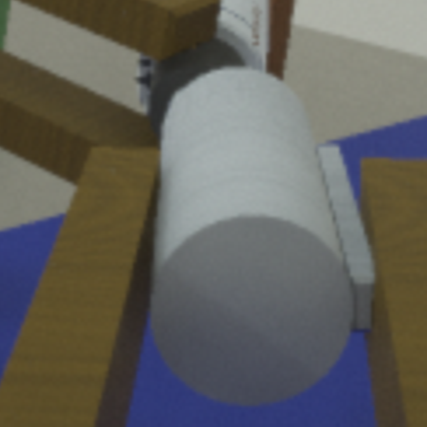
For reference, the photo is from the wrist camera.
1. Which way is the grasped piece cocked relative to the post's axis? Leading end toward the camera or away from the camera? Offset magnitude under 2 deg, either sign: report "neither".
neither
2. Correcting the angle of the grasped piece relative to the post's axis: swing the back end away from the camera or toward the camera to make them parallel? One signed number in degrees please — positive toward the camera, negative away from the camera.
-1
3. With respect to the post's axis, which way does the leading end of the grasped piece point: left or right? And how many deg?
Left, 3 deg
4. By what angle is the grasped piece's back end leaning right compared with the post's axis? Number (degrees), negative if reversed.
3
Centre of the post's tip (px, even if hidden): [190, 132]
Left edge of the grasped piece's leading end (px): [162, 129]
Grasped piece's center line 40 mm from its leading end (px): [249, 284]
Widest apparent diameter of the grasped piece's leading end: 149 px
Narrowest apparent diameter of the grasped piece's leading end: 141 px
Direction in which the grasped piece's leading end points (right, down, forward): [-0.04, -0.17, 0.98]
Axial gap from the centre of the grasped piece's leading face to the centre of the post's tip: 0.0018 m
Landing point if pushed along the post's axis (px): [237, 133]
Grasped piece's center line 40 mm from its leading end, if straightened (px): [223, 285]
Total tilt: 4 deg
